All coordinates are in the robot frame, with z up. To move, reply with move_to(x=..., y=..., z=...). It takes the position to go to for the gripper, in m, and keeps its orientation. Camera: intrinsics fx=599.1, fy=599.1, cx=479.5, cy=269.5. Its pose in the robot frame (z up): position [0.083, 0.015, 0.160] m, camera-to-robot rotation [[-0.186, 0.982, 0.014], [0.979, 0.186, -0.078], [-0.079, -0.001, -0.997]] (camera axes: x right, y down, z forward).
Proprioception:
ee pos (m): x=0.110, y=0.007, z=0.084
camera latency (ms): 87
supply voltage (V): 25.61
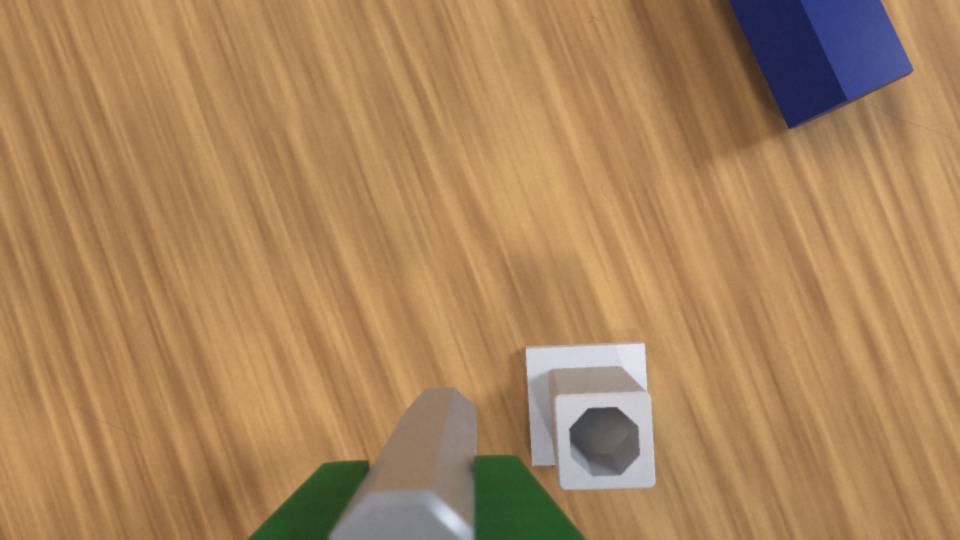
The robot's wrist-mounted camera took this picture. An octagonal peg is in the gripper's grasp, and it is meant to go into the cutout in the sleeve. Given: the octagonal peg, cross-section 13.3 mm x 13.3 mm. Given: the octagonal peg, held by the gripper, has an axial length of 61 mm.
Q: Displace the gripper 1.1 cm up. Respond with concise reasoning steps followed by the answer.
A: Now at x=0.110, y=0.007, z=0.084
Move by x=0.000, y=0.000, z=0.011
x: 0.110 + 0.000 = 0.110
y: 0.007 + 0.000 = 0.007
z: 0.084 + 0.011 = 0.095
So: move_to(x=0.110, y=0.007, z=0.095)
